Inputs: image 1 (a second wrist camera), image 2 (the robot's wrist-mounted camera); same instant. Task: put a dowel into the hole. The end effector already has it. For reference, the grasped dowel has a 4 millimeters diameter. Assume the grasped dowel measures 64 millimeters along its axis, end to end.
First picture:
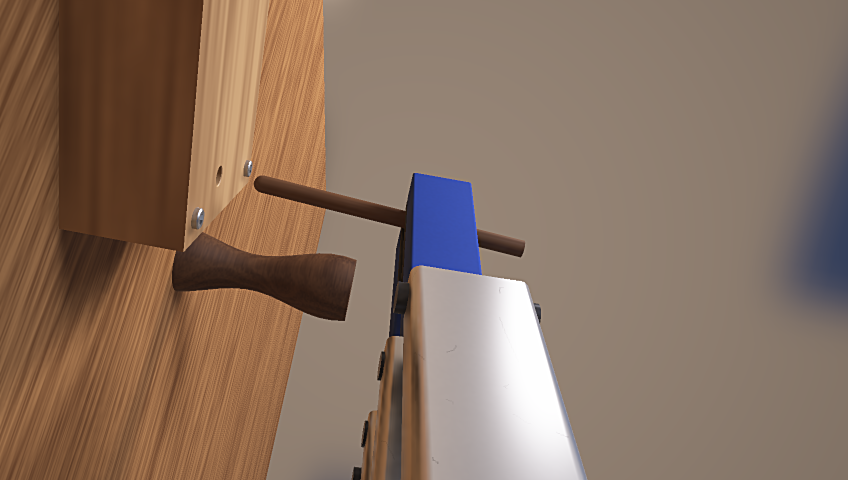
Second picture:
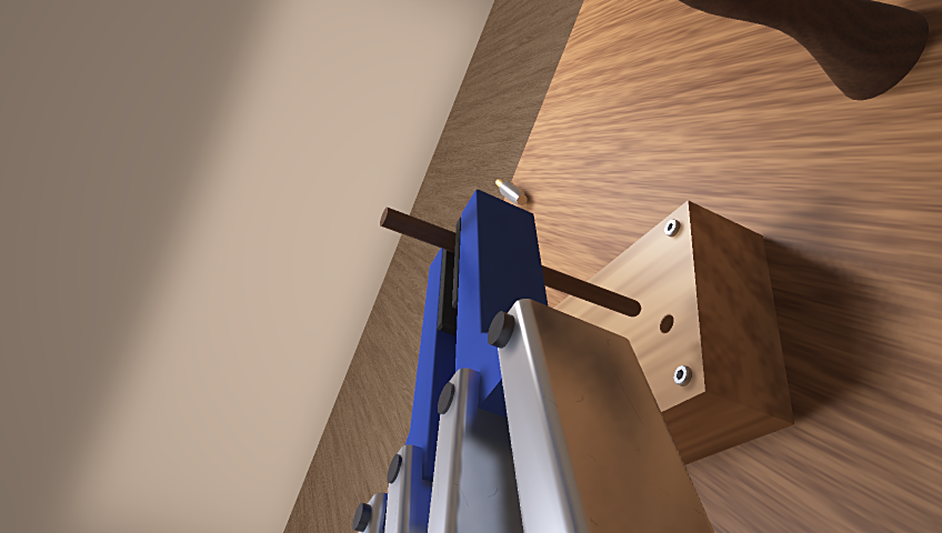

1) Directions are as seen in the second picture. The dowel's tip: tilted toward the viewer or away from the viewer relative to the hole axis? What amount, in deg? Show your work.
If it were straight, the dowel would be seen about 58° from end-on
It's seen about 55° from end-on
Its back end leans 58 - 55 = 3° toward the viewer, so its tip points away from the viewer
Final answer: Away, 3°

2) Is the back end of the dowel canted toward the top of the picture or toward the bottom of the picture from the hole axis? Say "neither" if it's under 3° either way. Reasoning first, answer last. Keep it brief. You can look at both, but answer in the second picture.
Tip at (639, 310)
50 mm back along its center line: (446, 239)
If it were straight, that would be at (444, 232)
The difference has a component of 5.7 px toward the bottom of the picture
At about 4.84 px/mm, that's 5.7 / 4.84 = 1.2 mm
Its back end leans asin(1.2 / 50) = 1° that way, so its tip points toward the top of the picture
Final answer: neither

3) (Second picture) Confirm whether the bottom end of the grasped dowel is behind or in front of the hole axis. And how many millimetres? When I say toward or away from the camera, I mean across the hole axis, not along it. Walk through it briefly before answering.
The second picture: tip at (639, 310), hole at (666, 323)
The first picture: tip at (254, 182), hole at (219, 176)
Let g be the gap along the axis, d the offset away from the second picture's camera, and s the offset downward in the second picture
s ≈ -0.4 mm
In the second picture it looks 6.7 mm out along the axis: 0.83 g + 0.56 d = 6.7
In the first picture it looks -0.3 mm across the axis (down is positive): -0.93 d - 0.36 s = -0.3
Solving: g = 7.8 mm, d = 0.5 mm
Final answer: Behind, 0.5 mm
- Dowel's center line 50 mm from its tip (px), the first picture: (465, 234)
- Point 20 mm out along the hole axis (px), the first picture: (306, 193)
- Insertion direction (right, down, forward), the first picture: [-0.98, -0.19, -0.08]
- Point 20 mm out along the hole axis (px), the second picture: (595, 295)
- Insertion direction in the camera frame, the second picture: [0.89, 0.35, 0.30]
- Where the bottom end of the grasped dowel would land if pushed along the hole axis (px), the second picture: (666, 321)
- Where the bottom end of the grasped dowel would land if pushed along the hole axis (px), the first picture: (220, 175)

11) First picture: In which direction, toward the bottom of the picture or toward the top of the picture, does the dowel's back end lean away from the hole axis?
Down

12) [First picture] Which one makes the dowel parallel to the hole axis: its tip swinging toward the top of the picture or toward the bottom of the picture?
Down
